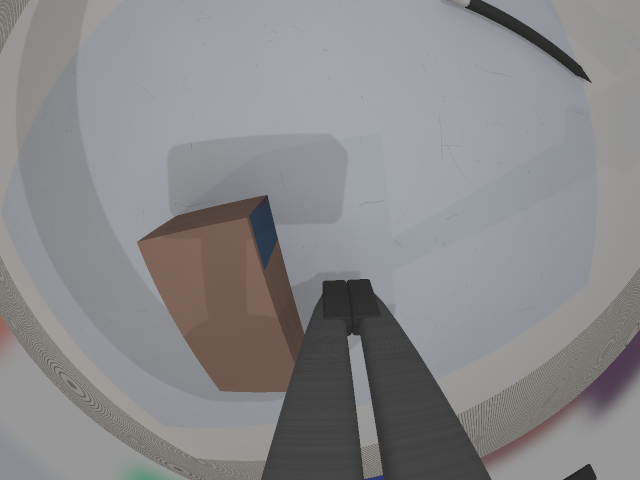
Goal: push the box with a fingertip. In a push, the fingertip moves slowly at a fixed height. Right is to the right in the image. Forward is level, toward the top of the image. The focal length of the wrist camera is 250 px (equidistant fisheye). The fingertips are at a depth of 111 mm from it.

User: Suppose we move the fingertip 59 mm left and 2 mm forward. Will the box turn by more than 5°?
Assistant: Yes
